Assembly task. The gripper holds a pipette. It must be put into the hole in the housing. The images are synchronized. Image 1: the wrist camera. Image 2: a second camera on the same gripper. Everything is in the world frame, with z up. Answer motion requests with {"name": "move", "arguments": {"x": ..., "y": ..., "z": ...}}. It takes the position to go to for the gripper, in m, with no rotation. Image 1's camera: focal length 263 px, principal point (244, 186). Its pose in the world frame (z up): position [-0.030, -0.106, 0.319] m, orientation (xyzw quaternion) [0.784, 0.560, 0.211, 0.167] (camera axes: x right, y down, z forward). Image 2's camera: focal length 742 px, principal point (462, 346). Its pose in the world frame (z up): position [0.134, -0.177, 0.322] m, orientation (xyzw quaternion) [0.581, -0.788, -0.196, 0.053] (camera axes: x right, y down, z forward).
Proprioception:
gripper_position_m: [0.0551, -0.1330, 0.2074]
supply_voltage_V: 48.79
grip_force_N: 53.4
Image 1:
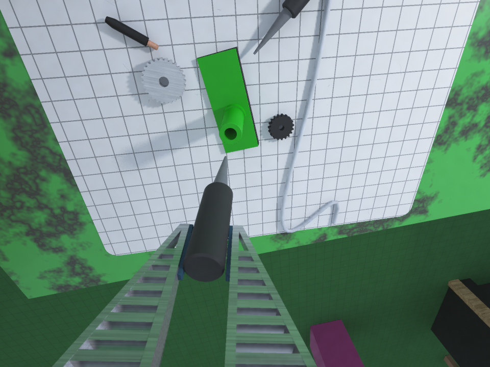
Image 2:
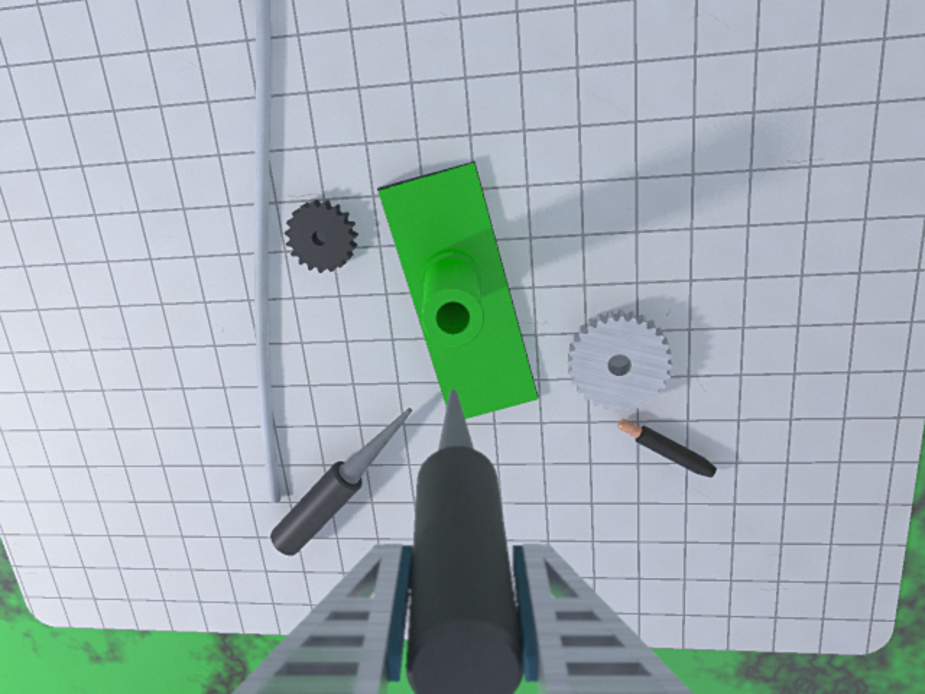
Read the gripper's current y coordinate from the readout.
-0.1330 m

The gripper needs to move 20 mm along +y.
{"name": "move", "arguments": {"x": 0.0551, "y": -0.1130, "z": 0.2074}}

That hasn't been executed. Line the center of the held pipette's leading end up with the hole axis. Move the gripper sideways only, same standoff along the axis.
{"name": "move", "arguments": {"x": 0.0590, "y": -0.1352, "z": 0.2070}}
